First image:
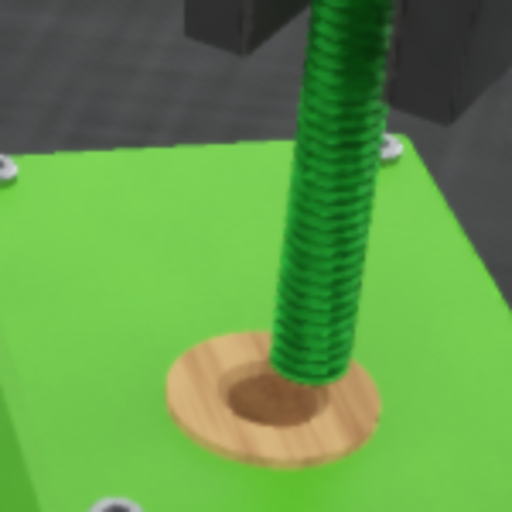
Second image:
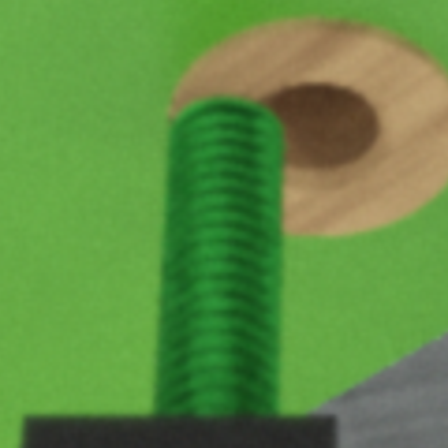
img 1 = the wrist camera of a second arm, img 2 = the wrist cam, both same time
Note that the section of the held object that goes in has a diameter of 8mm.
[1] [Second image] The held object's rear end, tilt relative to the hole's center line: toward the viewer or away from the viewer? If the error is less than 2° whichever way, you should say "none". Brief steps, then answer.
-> If it were straight, the held object would be seen about 46° from end-on
It's seen about 46° from end-on
Its rear end leans 46 - 46 = 0°
=> none
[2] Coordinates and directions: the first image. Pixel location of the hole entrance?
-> x=273, y=393
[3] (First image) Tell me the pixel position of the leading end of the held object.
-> x=308, y=363
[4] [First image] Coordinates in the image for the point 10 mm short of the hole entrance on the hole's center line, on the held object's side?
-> x=284, y=302
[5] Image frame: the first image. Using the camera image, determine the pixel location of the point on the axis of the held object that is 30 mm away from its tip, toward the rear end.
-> x=346, y=80
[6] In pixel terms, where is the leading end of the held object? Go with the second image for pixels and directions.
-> x=226, y=133
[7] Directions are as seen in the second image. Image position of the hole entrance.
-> x=316, y=137
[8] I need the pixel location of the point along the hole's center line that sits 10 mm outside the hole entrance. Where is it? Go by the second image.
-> x=316, y=249
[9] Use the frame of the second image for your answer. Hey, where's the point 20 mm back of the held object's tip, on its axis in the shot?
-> x=218, y=368
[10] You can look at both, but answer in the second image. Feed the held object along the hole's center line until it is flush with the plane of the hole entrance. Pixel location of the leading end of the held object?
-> x=226, y=131
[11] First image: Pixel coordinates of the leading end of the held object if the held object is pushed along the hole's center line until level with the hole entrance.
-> x=308, y=364
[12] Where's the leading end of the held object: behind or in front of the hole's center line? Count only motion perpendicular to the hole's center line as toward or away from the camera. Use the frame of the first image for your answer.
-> behind
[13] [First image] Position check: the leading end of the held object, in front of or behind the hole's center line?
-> behind
